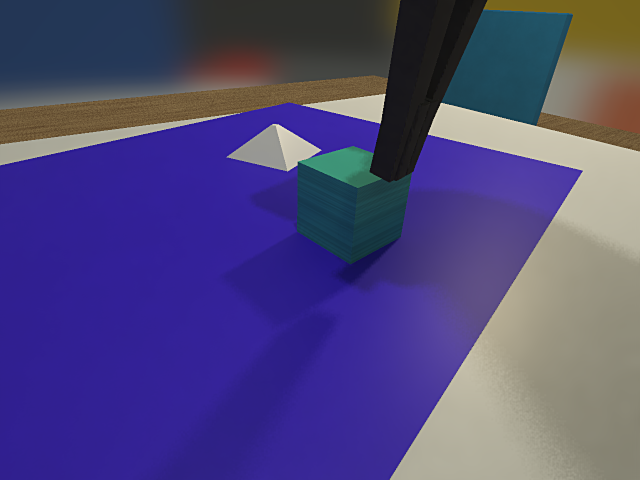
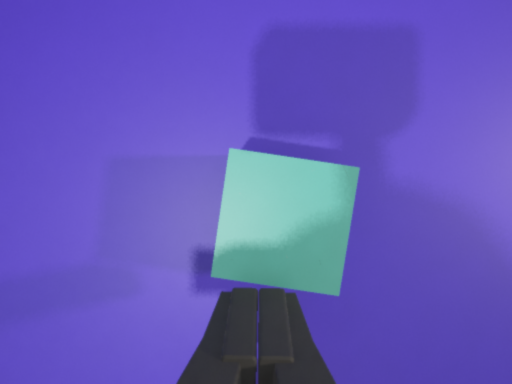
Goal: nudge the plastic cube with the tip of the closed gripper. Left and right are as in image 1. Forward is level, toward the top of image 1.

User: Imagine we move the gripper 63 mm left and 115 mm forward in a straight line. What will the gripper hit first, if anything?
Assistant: Nothing
